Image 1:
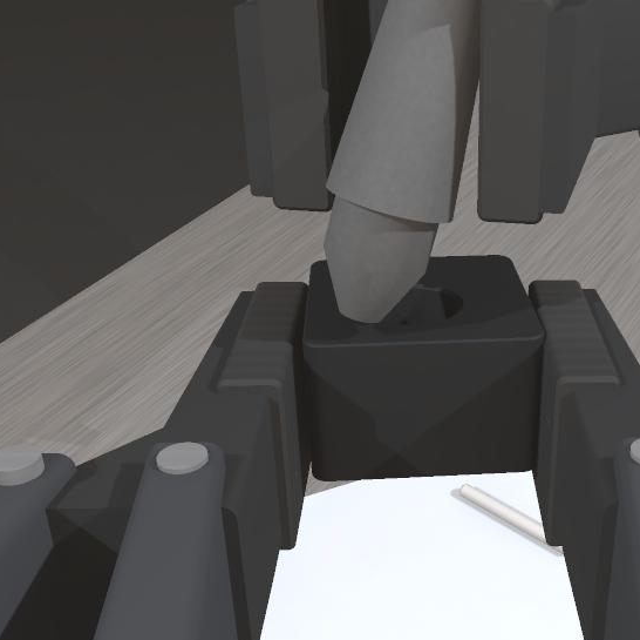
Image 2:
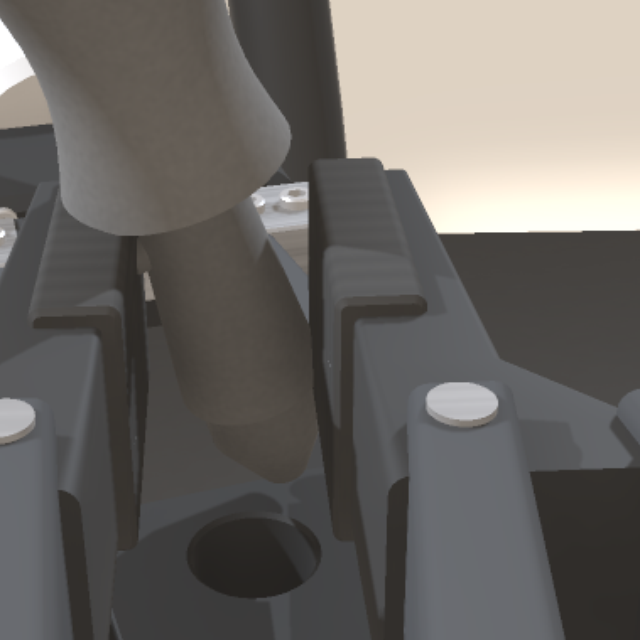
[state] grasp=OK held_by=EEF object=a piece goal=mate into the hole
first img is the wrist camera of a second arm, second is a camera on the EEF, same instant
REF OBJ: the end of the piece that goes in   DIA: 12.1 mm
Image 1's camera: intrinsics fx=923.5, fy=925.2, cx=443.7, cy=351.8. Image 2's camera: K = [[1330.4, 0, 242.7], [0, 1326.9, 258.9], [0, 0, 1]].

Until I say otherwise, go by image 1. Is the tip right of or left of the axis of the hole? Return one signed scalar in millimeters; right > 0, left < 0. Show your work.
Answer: Tip at (360, 314), hole at (410, 303)
Gap along the axis ≈ 2.7 mm
Pushed straight in, it lands at (360, 335)
Its miss has a component of 50.6 px left
Scale that way ≈ 8.08 px/mm
Offset = 50.6 / 8.08 = 6.3 mm
=> -6.3
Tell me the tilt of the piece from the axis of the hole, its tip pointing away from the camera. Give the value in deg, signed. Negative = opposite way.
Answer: -6
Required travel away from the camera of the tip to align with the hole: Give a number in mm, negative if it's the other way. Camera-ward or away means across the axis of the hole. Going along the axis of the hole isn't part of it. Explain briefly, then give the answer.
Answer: Image 1: tip at (360, 314), hole at (410, 303)
Image 2: tip at (284, 465), hole at (254, 552)
Let g be the gap along the axis, d the offset away from image 1's camera, and s the offset to the right in image 1
s ≈ -6.3 mm
In image 1 it looks -1.3 mm out along the axis: 0.92 g + 0.39 d + 0.01 s = -1.3
In image 2 it looks 9.0 mm out along the axis: 0.77 g - 0.61 d - 0.17 s = 9.0
Solving: g = 2.7 mm, d = -9.6 mm
=> 9.6
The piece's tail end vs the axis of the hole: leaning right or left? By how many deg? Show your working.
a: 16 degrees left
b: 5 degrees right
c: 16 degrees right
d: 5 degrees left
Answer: Tip at (360, 314)
30 mm back along its center line: (427, 56)
If it were straight, that would be at (349, 48)
The difference has a component of 78.3 px right
At about 9.49 px/mm, that's 78.3 / 9.49 = 8.3 mm
Its tail end leans asin(8.3 / 30) = 16° that way, so its tip points left
=> c
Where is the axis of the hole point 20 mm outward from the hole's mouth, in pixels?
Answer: (408, 148)
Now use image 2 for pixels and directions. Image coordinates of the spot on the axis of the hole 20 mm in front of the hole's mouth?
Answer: (249, 384)
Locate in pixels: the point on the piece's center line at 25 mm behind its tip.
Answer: (220, 288)
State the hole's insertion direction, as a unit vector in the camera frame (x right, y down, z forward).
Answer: [0.03, 0.89, 0.45]
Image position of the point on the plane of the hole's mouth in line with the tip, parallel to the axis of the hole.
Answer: (284, 486)
